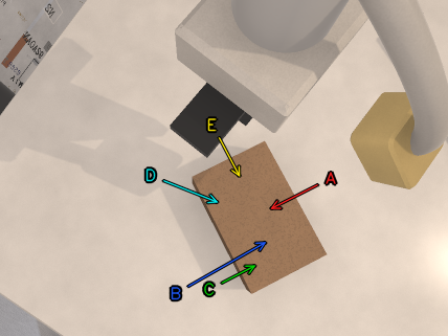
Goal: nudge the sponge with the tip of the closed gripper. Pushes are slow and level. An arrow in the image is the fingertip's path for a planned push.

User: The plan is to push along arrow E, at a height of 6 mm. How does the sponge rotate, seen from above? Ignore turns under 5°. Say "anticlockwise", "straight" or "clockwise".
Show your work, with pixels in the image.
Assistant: The push goes from (219, 137) to (239, 175).
In the image, it goes mostly down.
The center of mass is at (255, 216).
The push's line passes through the center of mass.
Pushing down, through the center of mass, slides it with almost no turn.
Answer: straight
